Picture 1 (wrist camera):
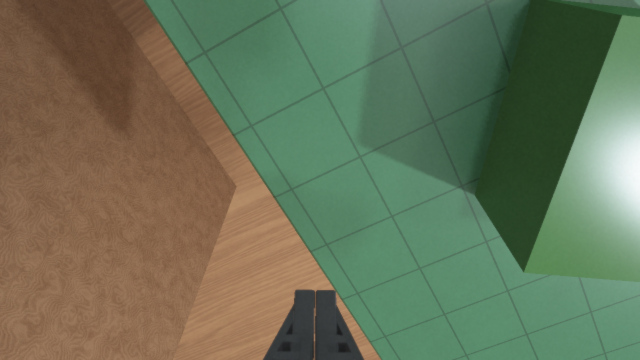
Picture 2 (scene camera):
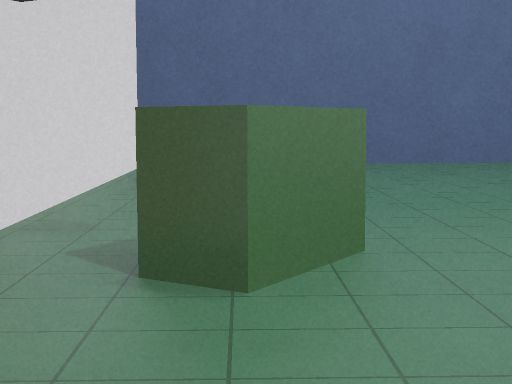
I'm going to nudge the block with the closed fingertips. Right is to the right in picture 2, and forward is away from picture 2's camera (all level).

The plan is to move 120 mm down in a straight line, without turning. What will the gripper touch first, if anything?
Nothing
